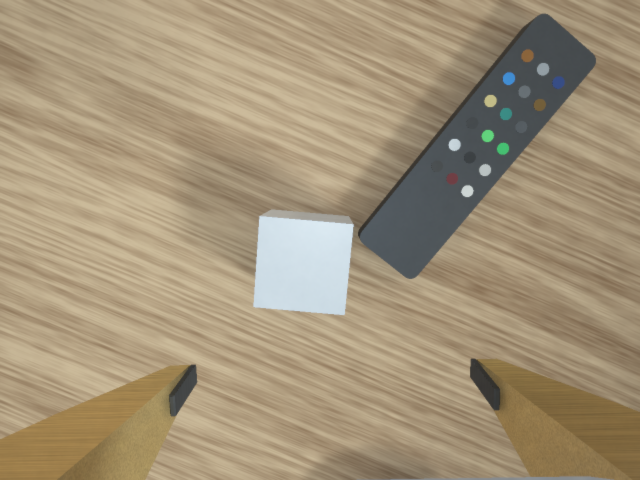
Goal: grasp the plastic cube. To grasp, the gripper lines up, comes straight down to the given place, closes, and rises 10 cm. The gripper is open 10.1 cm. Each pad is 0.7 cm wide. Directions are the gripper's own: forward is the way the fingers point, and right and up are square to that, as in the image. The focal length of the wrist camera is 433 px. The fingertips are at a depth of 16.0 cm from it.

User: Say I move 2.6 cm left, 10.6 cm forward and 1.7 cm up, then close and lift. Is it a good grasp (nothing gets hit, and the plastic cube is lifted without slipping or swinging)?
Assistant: Yes.

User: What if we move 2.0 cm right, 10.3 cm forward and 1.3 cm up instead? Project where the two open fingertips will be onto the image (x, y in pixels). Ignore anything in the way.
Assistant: [279, 275] and [447, 271]

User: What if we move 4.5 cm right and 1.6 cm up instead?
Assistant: [315, 328] and [594, 322]

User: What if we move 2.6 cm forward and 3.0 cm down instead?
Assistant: [219, 411] and [449, 407]

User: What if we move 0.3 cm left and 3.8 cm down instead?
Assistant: [196, 467] and [460, 463]

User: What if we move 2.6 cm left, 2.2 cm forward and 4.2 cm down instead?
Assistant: [160, 443] and [391, 439]

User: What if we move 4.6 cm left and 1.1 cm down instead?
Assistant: [78, 404] and [345, 399]

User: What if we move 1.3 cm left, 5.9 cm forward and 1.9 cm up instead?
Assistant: [204, 285] and [405, 280]

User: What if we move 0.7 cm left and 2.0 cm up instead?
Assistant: [174, 322] and [451, 315]
